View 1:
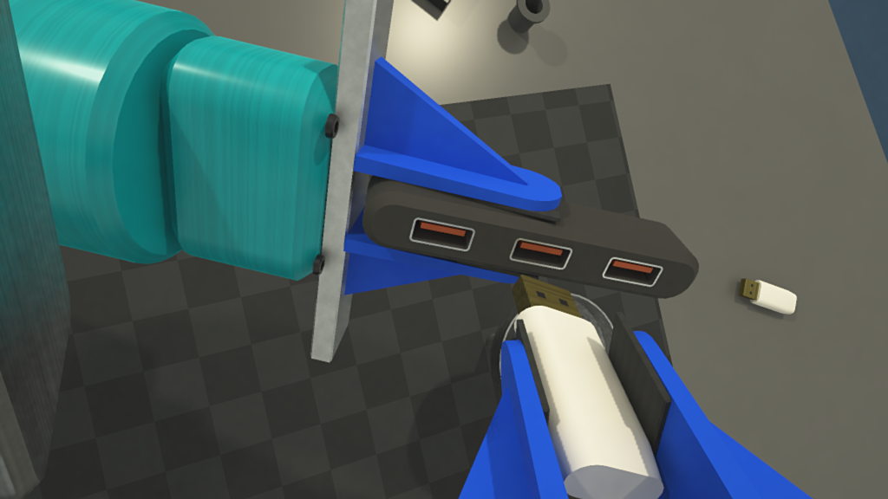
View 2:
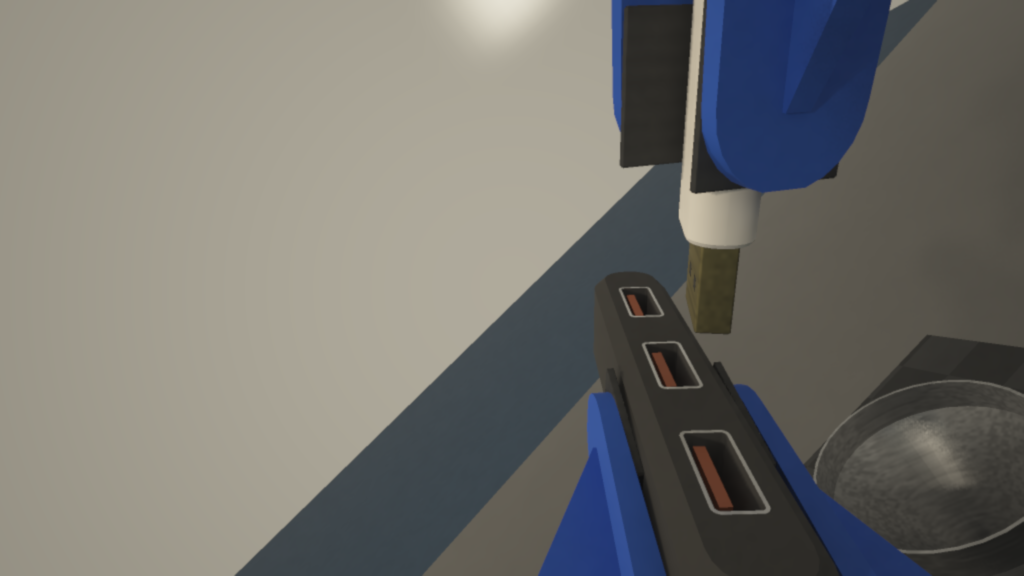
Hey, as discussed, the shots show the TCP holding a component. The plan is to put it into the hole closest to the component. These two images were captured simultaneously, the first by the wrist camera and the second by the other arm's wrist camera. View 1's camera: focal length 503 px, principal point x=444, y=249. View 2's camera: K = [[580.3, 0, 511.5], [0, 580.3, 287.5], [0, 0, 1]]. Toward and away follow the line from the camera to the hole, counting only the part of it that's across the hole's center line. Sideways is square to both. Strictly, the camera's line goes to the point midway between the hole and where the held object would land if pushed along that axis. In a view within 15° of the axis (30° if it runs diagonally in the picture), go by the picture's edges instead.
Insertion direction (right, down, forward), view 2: [0.04, 0.93, 0.37]
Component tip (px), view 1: x=540, y=290
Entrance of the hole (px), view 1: x=540, y=254
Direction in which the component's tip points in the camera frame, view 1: [-0.06, -0.53, 0.85]
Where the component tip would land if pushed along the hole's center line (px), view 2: x=701, y=363
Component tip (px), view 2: x=706, y=315
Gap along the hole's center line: 7.6 mm
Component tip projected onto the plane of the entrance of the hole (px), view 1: x=532, y=269
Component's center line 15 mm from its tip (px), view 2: x=716, y=207
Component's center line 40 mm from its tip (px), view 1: x=602, y=455
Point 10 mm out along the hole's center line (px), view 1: x=551, y=280
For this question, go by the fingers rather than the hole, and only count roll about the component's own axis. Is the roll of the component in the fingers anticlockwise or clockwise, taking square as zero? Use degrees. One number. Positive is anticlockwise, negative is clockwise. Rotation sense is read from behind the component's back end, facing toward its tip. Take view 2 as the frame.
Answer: -27
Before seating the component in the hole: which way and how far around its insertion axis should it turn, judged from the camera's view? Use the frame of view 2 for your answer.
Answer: counterclockwise 9°
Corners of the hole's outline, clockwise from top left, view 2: x=644, y=343, x=677, y=342, x=700, y=386, x=662, y=387
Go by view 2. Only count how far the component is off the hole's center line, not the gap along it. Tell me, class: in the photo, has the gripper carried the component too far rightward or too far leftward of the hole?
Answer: It has carried it too far rightward.
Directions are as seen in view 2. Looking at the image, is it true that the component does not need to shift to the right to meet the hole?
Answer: Yes
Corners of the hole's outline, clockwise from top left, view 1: x=518, y=239, x=571, y=250, x=562, y=268, x=510, y=258
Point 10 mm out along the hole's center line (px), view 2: x=674, y=298
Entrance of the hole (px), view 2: x=670, y=363
